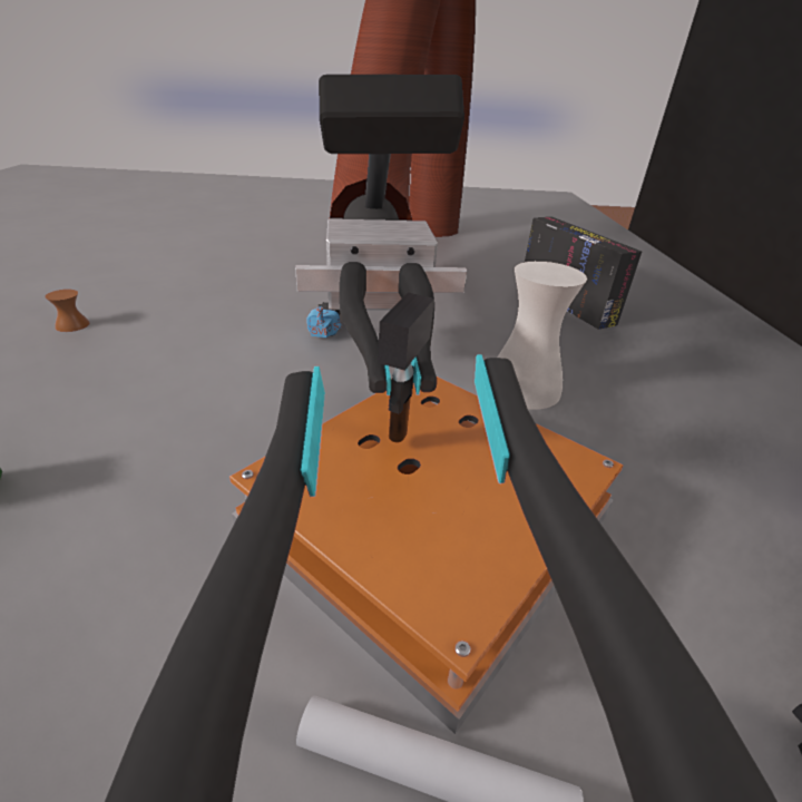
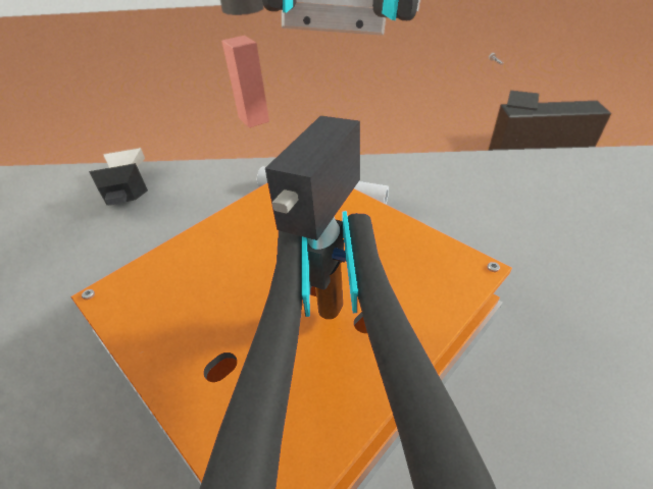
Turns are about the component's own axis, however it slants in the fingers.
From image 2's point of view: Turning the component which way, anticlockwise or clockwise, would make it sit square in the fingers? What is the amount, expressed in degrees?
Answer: 28° anticlockwise
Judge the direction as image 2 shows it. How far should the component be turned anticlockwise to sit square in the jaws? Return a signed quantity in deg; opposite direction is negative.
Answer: 28
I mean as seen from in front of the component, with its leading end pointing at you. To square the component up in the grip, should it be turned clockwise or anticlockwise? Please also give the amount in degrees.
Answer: 28° clockwise
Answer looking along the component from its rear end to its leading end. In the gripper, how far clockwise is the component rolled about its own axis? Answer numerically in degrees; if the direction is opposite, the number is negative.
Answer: 28
